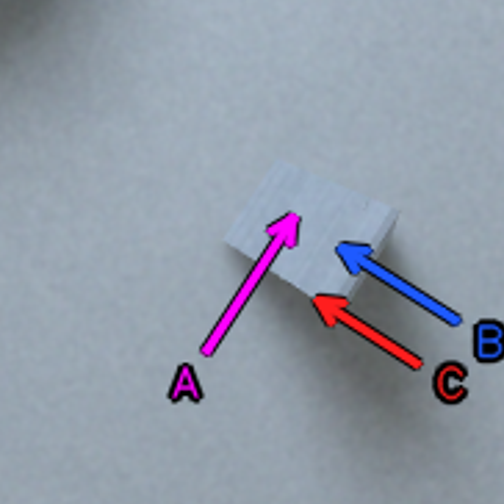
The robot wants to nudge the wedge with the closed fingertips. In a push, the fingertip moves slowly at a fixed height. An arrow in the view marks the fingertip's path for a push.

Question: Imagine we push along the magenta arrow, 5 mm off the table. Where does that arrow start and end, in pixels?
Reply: From [206, 351] to [292, 218]

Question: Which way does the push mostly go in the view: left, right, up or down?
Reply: up

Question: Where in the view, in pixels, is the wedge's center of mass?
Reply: [323, 242]

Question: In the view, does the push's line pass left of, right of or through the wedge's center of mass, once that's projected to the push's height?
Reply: Left of it

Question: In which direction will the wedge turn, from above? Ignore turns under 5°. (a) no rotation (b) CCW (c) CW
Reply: c
